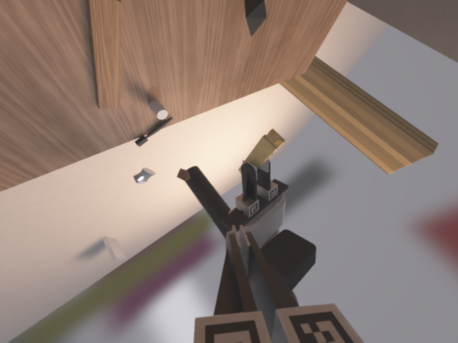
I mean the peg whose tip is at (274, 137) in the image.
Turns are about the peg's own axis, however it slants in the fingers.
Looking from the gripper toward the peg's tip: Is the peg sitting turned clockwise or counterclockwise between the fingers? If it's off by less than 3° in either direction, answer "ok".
clockwise
